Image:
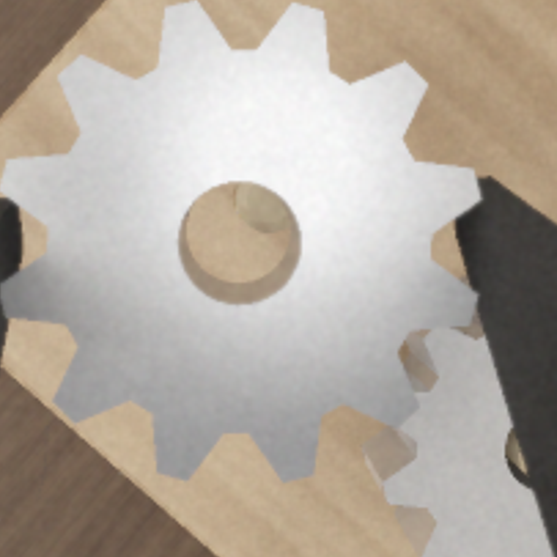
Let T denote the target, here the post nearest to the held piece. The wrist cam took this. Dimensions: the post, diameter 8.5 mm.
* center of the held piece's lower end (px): [238, 231]
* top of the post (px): [269, 200]
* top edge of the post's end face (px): [269, 177]
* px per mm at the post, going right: 7.8
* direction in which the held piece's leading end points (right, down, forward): [-0.02, -0.02, 1.00]
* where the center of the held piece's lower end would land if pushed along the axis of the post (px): [233, 223]
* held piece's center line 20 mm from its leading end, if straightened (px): [243, 240]

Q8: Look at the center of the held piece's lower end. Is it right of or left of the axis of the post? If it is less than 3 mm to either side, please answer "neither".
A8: left

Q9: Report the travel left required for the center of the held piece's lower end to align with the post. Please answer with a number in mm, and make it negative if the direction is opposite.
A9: -5

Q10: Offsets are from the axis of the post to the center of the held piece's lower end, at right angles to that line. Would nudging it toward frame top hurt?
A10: No

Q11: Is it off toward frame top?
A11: No
